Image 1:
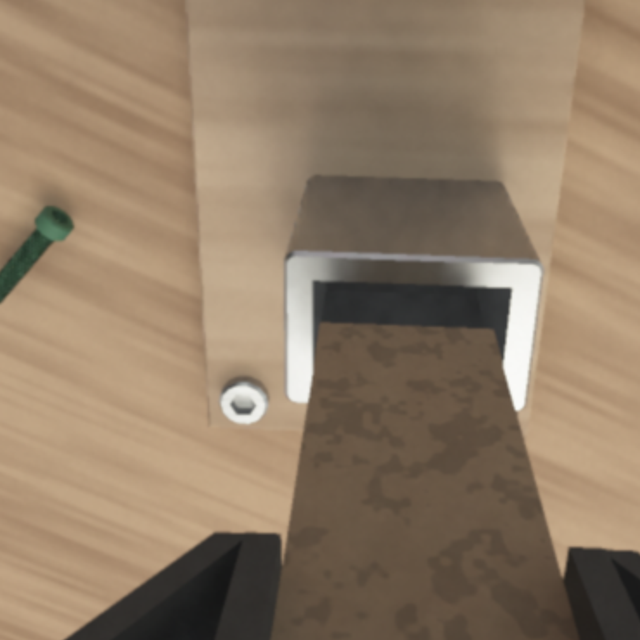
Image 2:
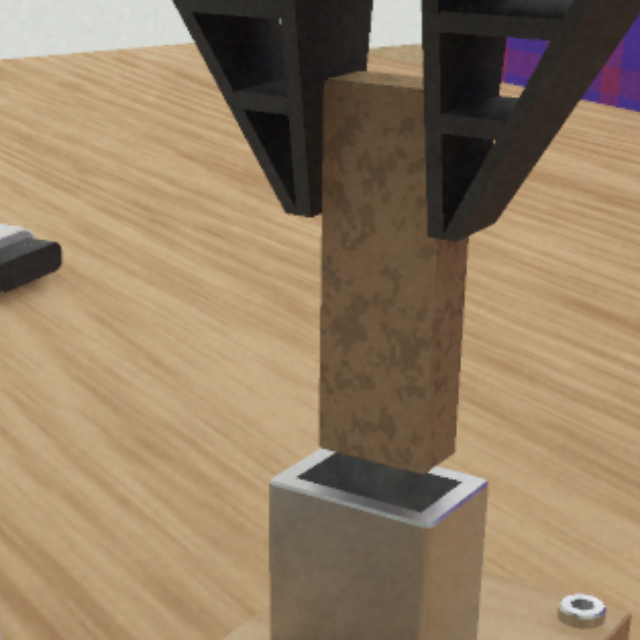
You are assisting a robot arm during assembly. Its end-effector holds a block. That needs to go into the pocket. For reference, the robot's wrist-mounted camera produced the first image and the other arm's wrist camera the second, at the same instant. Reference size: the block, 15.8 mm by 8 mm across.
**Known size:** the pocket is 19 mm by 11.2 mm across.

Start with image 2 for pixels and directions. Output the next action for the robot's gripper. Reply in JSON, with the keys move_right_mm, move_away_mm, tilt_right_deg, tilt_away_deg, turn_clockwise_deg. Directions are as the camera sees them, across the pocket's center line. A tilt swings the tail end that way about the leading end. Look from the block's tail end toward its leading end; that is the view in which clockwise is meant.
{"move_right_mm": -0.9, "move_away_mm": -0.4, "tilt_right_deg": 0, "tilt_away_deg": 0, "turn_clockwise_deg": 0}
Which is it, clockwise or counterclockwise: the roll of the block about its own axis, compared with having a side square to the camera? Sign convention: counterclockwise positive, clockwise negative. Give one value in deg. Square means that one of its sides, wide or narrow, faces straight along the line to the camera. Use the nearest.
-29
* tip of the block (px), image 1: [404, 362]
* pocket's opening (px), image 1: [409, 336]
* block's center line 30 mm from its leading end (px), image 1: [417, 613]
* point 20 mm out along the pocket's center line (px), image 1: [417, 461]
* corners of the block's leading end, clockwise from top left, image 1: [320, 320], [493, 327], [485, 402], [319, 395]
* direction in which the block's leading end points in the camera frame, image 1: [0.04, -0.40, 0.92]
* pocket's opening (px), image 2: [378, 479]
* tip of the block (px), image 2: [386, 452]
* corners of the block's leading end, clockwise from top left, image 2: [318, 449], [350, 429], [454, 455], [424, 476]
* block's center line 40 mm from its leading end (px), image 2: [398, 138]
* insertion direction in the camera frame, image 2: [0.01, 0.89, 0.46]
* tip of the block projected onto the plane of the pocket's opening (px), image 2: [385, 478]
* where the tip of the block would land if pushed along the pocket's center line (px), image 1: [403, 343]
